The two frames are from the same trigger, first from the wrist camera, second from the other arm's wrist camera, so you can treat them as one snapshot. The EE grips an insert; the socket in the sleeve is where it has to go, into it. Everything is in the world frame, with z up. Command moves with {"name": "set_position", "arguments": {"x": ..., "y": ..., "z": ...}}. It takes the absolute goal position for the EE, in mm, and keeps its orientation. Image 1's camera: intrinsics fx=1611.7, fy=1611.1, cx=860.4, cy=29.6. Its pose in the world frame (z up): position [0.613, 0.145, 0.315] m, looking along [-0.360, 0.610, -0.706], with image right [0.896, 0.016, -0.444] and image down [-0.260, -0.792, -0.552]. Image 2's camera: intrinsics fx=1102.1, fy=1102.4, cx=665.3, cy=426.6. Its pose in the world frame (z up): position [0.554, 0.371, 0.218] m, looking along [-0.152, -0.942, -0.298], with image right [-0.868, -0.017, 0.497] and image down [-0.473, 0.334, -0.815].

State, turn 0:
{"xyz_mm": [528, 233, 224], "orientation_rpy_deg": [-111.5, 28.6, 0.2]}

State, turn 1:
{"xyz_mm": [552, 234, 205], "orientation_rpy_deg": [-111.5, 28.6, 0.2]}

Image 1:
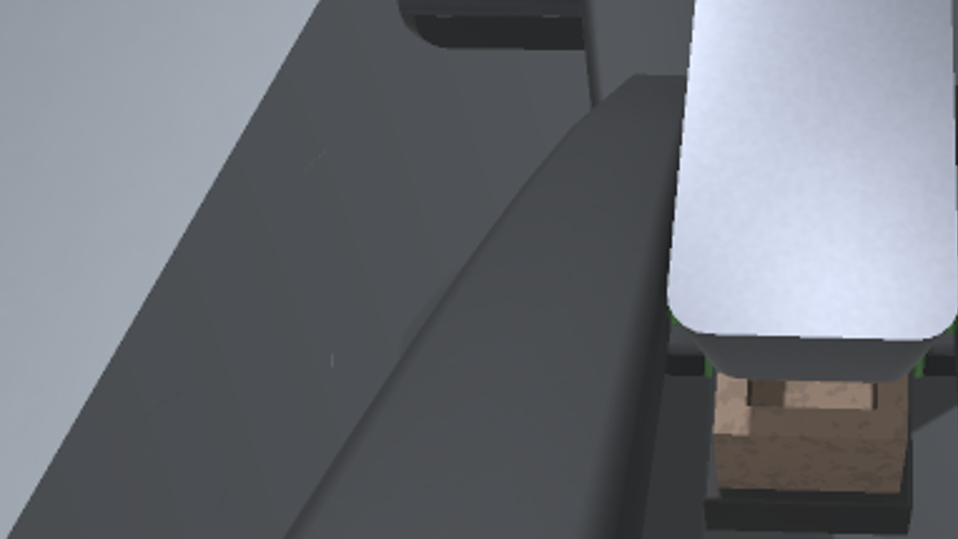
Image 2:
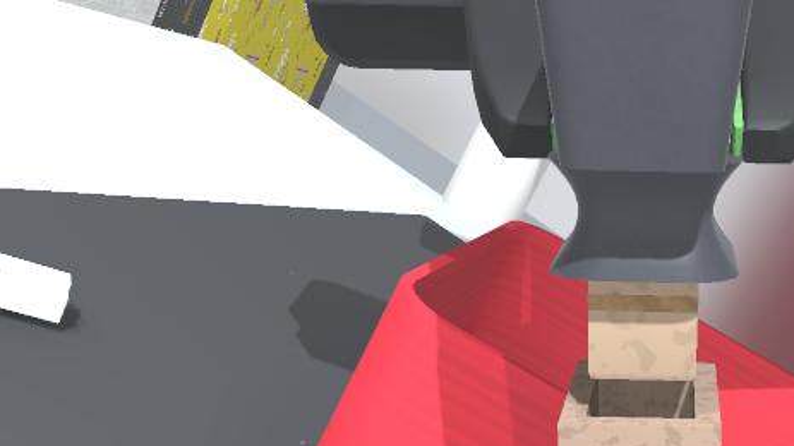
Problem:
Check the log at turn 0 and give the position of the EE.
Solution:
[528, 233, 224]

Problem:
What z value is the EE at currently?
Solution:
205 mm

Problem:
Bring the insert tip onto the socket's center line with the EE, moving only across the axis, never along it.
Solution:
{"name": "set_position", "arguments": {"x": 552, "y": 234, "z": 205}}
